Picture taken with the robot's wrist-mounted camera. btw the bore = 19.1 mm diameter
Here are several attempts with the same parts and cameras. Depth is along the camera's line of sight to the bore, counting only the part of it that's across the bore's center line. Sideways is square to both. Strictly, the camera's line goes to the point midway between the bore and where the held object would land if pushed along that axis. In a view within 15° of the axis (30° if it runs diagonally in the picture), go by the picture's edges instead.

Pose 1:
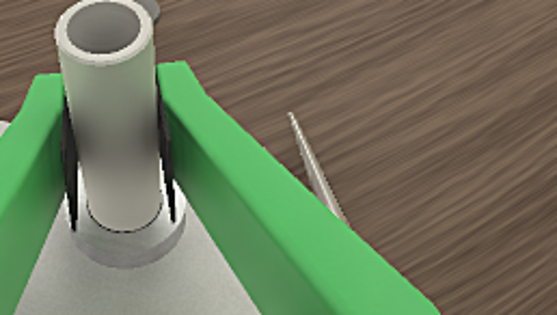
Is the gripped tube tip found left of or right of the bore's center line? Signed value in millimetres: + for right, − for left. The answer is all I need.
0.0
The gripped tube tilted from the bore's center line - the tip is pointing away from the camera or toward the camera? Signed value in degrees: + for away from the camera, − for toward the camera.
0
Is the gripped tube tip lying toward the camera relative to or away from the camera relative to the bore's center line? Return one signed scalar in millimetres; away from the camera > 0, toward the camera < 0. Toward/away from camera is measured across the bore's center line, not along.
0.0
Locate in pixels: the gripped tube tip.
(124, 199)
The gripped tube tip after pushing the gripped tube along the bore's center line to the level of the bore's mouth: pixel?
(124, 200)

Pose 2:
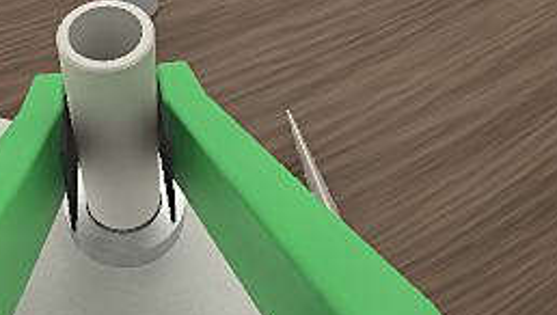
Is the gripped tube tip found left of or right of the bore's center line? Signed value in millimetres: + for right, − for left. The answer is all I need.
0.0
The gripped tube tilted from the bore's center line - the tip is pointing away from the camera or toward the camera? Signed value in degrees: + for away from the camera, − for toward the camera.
0
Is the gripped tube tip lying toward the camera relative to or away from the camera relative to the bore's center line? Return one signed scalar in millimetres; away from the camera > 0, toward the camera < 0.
0.0
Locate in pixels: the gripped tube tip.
(123, 197)
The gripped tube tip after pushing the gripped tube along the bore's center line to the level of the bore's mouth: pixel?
(123, 200)

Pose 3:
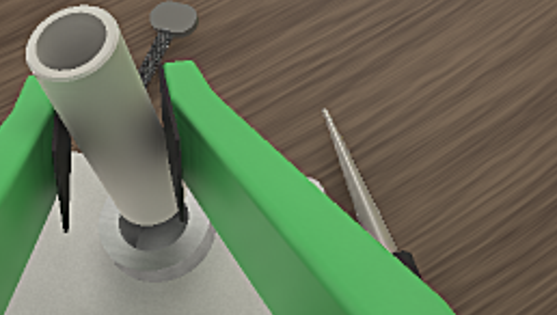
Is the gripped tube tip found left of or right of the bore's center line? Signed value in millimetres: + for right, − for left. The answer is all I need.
2.7
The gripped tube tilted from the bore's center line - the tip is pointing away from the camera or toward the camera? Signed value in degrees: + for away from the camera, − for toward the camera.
1
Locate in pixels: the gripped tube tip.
(151, 192)
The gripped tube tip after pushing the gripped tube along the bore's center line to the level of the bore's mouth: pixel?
(163, 216)

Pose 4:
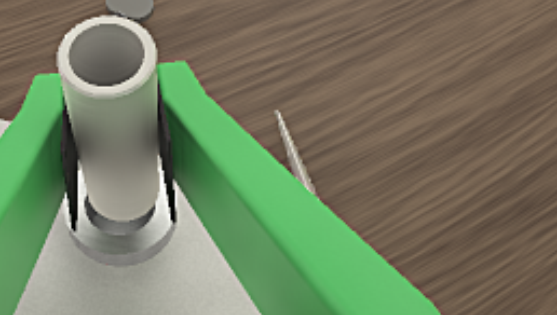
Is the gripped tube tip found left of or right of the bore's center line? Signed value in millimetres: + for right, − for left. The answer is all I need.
1.3
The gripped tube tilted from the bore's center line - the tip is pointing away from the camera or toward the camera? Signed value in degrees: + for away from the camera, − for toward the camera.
4
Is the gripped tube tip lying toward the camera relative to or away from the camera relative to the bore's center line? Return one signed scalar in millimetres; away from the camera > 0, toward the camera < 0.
-1.3
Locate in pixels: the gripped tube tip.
(123, 188)
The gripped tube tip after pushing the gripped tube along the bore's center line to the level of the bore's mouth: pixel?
(125, 206)

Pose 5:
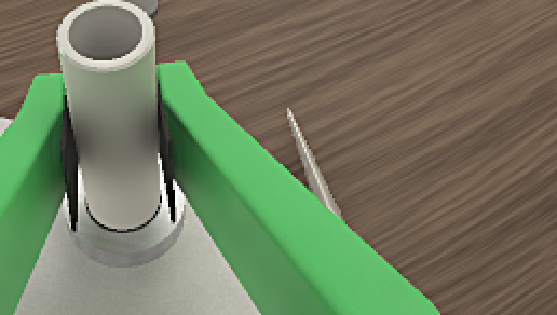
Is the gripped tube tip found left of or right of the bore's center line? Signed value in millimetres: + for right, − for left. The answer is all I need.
0.0
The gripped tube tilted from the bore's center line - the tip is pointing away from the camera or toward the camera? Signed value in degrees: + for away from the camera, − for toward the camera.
0
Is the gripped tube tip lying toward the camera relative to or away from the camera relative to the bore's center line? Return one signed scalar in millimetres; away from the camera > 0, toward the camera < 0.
0.3
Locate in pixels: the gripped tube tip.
(123, 197)
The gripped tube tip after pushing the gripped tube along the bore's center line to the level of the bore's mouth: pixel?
(123, 198)

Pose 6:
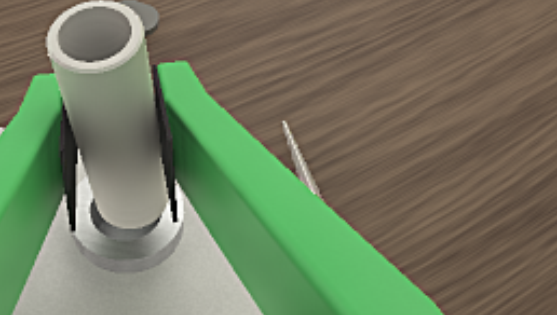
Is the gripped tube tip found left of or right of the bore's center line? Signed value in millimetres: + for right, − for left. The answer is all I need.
1.9
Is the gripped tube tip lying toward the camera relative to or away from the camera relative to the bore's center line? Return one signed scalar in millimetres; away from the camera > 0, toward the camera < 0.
-2.4
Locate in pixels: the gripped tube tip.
(132, 196)
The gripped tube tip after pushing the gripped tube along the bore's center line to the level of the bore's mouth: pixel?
(134, 216)

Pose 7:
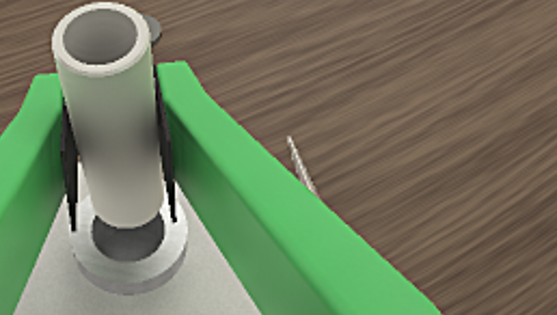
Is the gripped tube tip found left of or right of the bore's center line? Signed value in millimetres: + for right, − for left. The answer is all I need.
0.8
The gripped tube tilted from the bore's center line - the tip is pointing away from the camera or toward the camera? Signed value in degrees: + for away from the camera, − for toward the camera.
1
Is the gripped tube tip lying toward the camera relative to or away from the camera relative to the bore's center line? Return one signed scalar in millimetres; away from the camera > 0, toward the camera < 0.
4.6
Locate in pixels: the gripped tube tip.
(127, 195)
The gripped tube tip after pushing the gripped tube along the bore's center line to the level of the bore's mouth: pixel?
(129, 214)

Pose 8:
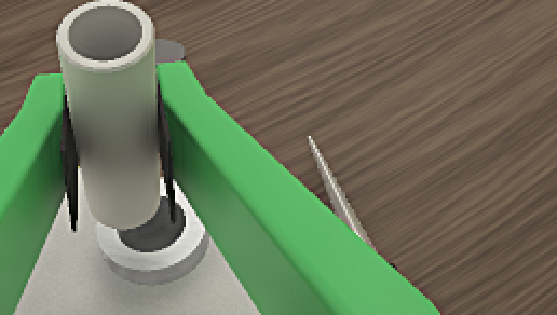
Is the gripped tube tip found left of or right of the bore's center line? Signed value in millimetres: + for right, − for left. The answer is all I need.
-4.9
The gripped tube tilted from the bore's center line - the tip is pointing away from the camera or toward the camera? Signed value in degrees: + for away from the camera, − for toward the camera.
8
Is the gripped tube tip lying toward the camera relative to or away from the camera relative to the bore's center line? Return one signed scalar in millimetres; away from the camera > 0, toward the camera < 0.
-3.5
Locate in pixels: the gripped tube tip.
(123, 197)
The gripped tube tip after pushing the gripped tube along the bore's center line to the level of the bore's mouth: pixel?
(136, 238)
